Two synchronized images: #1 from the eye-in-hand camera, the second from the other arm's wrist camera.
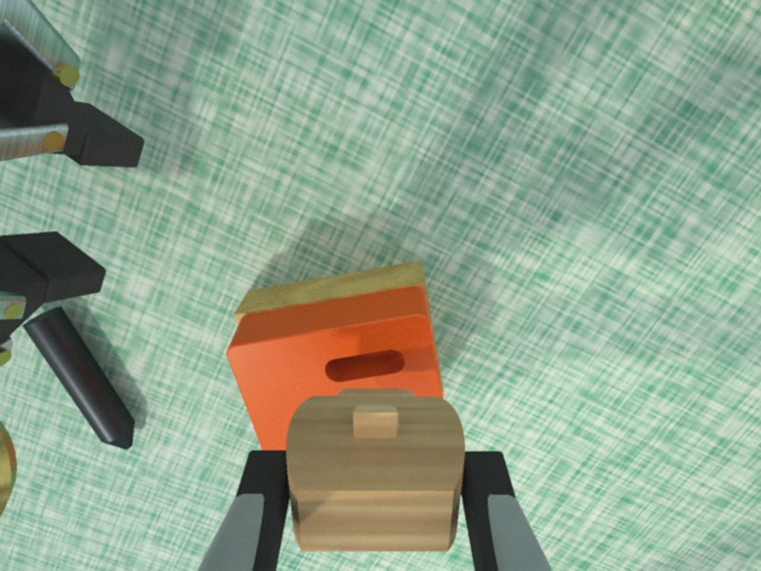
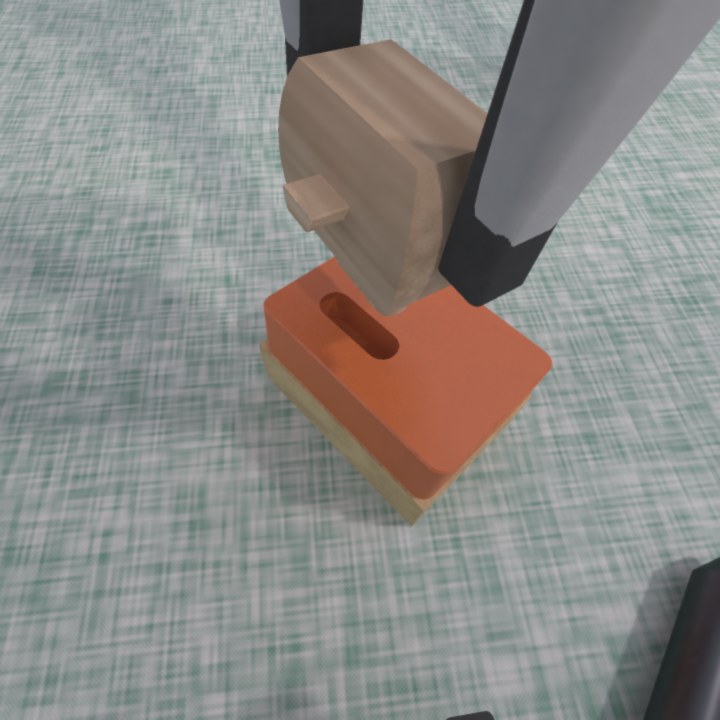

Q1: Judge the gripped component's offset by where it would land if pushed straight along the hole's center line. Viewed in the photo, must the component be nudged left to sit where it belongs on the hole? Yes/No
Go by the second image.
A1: Yes
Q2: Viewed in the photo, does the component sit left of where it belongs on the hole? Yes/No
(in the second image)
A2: No
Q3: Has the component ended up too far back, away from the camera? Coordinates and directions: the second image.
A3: Yes
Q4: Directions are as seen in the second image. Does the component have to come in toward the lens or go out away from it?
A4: in
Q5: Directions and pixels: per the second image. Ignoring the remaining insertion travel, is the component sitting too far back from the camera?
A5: Yes.
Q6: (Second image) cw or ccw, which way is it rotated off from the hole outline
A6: cw
